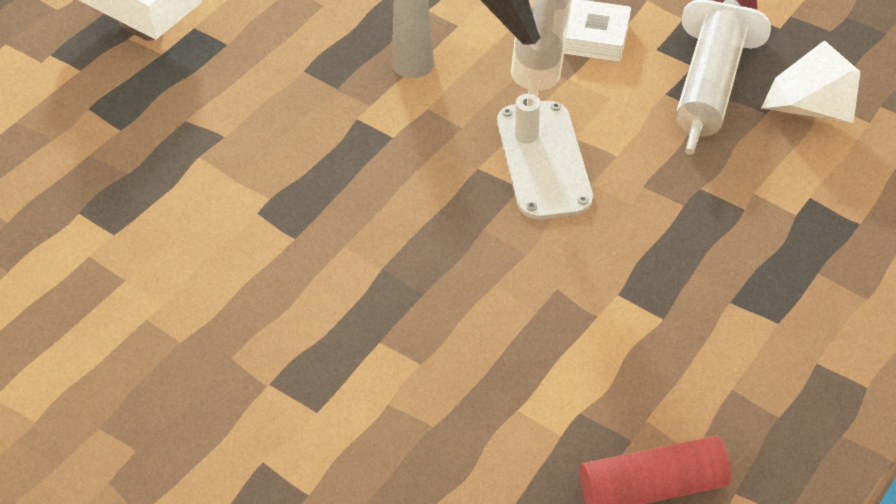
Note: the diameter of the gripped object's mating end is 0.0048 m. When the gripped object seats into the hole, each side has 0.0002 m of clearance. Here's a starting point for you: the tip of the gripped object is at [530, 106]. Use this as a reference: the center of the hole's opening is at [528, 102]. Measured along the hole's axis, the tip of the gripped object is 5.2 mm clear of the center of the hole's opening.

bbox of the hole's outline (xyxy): [522, 98, 533, 106]
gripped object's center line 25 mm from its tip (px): [536, 67]
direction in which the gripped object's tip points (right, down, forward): [-0.05, 0.61, 0.79]
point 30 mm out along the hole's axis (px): [530, 53]
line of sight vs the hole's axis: 46°
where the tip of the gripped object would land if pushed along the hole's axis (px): [530, 115]
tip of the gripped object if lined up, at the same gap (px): [528, 94]
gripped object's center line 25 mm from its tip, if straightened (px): [532, 65]

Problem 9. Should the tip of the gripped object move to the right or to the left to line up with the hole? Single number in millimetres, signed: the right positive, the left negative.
-1.3

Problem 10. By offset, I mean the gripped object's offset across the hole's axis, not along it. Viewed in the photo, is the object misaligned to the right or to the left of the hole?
Right

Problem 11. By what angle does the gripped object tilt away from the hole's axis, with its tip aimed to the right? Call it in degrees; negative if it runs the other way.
-4

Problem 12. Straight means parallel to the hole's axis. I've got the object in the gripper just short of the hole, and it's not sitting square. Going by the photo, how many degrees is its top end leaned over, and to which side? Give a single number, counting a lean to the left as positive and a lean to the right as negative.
-4°

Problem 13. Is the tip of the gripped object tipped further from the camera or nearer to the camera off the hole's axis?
further

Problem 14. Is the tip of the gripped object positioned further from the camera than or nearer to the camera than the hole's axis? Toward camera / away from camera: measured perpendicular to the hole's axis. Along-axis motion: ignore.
nearer

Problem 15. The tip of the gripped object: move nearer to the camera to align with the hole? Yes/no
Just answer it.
no
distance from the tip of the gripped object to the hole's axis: 8.4 mm
